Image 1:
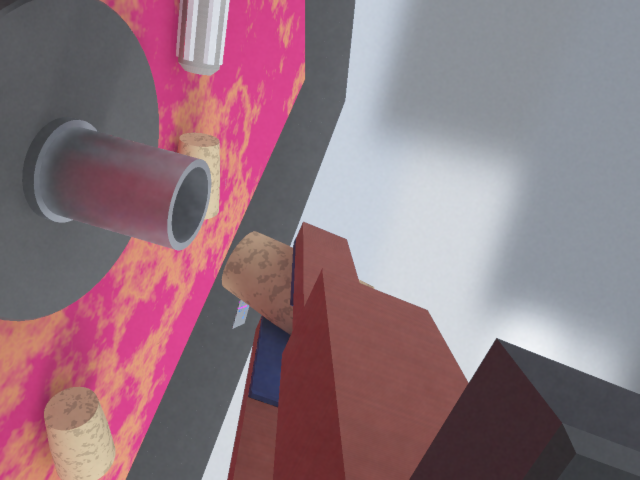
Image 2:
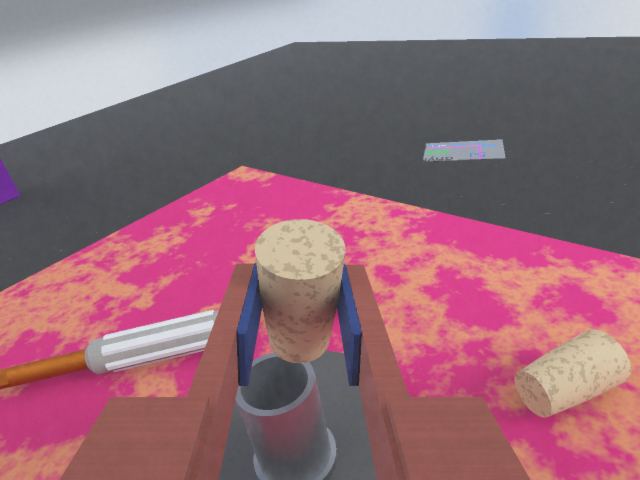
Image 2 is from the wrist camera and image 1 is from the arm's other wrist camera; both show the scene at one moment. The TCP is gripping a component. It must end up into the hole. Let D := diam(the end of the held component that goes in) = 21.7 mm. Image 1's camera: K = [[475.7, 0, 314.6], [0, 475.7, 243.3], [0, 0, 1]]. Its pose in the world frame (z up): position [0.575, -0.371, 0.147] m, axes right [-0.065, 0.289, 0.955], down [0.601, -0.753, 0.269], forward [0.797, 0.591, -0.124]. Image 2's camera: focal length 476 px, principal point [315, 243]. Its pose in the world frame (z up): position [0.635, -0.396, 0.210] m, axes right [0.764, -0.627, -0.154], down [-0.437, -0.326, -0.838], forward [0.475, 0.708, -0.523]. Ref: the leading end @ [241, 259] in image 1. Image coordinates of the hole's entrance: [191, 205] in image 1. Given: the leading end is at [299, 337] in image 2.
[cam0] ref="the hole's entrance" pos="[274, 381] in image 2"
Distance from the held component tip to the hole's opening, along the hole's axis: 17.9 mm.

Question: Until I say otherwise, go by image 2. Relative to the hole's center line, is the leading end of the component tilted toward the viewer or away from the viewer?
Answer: Away
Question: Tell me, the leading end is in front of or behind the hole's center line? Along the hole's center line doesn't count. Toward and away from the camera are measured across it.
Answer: In front
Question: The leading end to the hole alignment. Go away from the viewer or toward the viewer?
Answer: Away
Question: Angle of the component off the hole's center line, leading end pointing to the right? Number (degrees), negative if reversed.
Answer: -8
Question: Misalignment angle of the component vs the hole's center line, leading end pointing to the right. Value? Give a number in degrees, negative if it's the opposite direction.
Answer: -8
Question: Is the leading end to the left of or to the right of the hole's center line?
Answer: Right
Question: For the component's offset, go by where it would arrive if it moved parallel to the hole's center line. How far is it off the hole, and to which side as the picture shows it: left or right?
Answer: 11.1 mm to the right
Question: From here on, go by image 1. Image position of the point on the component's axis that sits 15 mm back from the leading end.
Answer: [285, 285]
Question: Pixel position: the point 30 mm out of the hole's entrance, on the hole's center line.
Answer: [290, 233]
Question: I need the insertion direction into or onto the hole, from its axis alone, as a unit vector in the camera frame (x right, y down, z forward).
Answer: [-0.96, -0.27, 0.12]
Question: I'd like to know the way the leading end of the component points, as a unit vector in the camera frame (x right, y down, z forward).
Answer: [-0.86, -0.46, 0.23]
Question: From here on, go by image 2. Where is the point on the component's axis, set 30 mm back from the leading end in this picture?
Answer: [300, 266]
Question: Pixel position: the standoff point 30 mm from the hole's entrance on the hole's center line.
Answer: [253, 311]
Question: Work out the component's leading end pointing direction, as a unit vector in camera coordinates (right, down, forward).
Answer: [-0.03, 0.75, 0.66]
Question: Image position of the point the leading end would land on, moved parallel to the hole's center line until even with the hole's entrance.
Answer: [308, 378]
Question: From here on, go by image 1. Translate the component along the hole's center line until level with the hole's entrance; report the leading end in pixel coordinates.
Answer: [184, 243]
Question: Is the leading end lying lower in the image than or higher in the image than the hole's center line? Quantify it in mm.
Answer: Lower, 11.1 mm
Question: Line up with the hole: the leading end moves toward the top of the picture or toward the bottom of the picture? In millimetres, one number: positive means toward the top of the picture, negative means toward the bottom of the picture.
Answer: 11.1
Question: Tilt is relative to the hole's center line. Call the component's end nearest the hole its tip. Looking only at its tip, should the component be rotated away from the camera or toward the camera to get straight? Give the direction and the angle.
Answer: Toward the camera, 6°
